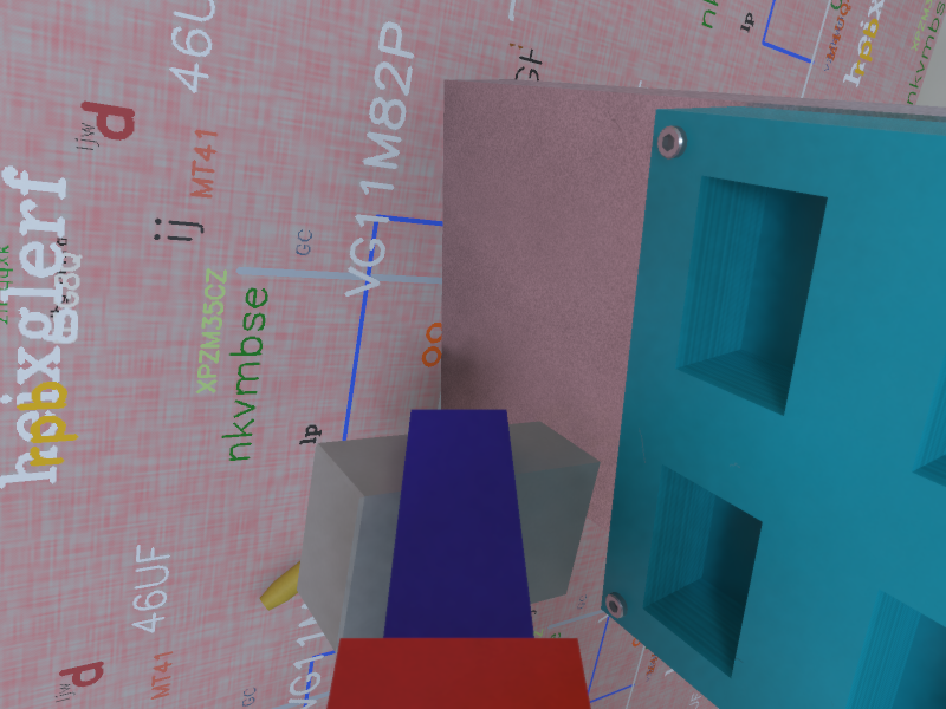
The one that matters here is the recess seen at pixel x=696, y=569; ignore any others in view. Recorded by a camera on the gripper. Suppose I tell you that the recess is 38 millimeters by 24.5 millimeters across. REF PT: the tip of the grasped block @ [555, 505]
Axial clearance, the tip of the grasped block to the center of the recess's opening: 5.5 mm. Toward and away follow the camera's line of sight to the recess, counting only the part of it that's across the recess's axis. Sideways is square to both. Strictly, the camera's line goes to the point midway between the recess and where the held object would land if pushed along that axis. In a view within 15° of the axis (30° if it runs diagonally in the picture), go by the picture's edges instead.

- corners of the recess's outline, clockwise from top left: [662, 464], [762, 521], [731, 678], [642, 608]
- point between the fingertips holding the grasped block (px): [458, 505]
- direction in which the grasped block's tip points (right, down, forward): [0.83, -0.02, 0.56]
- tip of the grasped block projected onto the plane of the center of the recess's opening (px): [572, 499]

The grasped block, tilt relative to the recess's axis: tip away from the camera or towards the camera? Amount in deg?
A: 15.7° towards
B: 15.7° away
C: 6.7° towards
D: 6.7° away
D

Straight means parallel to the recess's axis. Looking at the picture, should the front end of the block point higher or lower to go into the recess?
higher

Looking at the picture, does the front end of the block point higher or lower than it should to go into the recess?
lower

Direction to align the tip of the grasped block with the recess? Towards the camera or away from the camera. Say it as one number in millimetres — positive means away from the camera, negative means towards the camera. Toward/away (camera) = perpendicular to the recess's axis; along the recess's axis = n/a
-29

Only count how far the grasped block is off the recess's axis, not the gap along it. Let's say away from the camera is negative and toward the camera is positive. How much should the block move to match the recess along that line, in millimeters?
+29 mm
